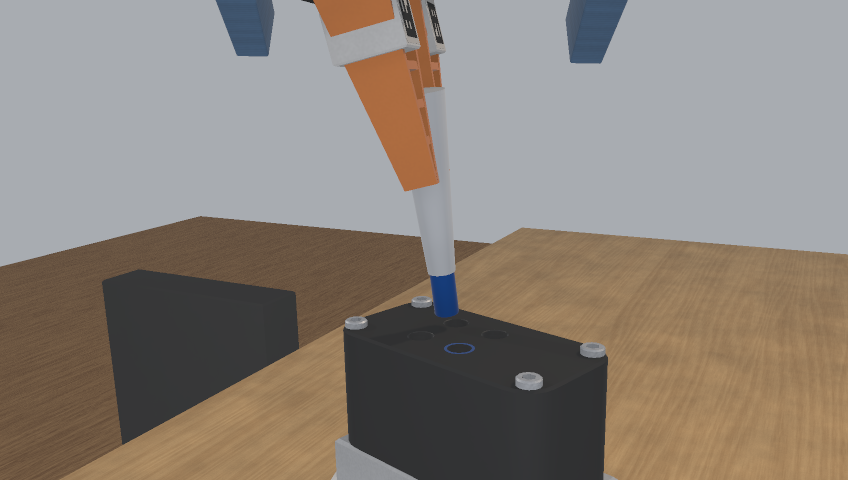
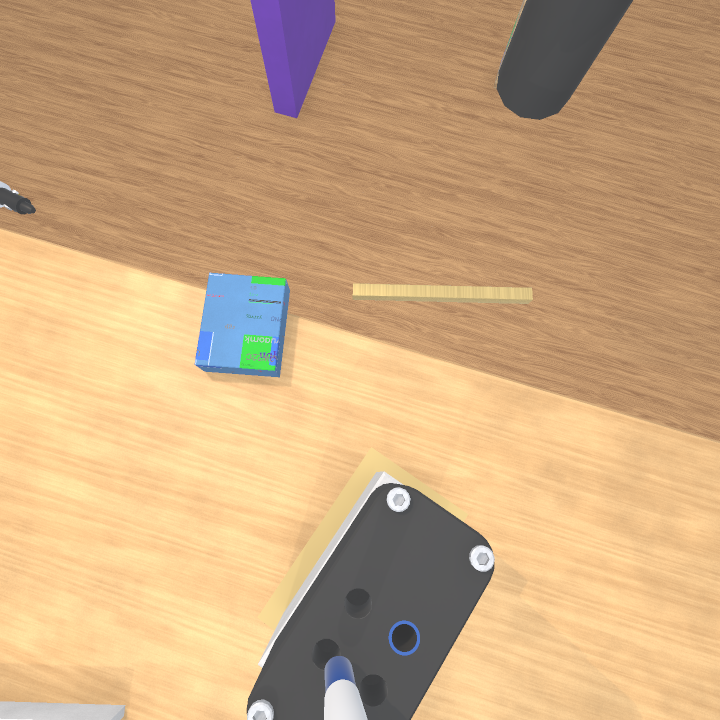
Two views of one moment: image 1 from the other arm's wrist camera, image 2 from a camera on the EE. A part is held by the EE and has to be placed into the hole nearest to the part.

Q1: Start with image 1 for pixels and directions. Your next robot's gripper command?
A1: Swing the part's back end 6 degrees right and 5 degrees away from the camera, pivoting on its leading end. Shift the part 2.8 mm right and 3.1 mm away from the camera. Then slide it straight in.
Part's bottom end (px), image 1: (446, 312)
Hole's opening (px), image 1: (456, 322)
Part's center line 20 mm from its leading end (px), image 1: (439, 250)
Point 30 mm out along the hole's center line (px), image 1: (455, 227)
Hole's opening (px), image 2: (326, 654)
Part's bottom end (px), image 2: (338, 670)
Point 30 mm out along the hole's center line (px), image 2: (318, 706)
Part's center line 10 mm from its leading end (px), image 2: (341, 690)
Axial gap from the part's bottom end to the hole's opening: 4.4 mm
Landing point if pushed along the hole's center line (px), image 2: (338, 663)
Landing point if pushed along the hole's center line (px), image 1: (447, 326)
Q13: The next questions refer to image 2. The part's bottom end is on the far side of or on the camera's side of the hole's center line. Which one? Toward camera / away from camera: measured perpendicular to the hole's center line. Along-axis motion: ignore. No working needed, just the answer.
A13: Far side
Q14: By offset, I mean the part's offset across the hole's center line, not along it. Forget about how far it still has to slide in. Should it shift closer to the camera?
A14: Yes
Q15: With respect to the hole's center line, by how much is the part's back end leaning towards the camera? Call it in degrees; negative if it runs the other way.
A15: -4
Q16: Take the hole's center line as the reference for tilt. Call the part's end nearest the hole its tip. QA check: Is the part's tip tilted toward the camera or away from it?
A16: The tip is tilted 4° toward the camera.
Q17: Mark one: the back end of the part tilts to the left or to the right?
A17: right
